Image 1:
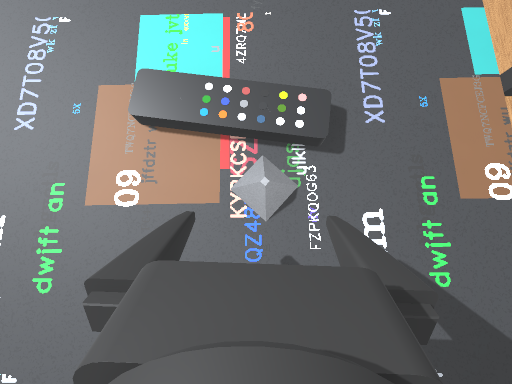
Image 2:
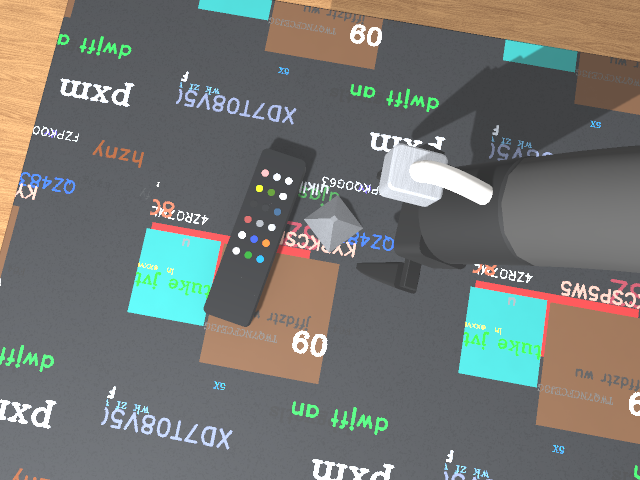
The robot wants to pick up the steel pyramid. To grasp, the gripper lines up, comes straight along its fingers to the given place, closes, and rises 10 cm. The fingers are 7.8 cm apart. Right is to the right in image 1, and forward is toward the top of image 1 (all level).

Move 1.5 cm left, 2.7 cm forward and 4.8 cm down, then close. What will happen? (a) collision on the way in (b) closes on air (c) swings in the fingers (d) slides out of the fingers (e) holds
d
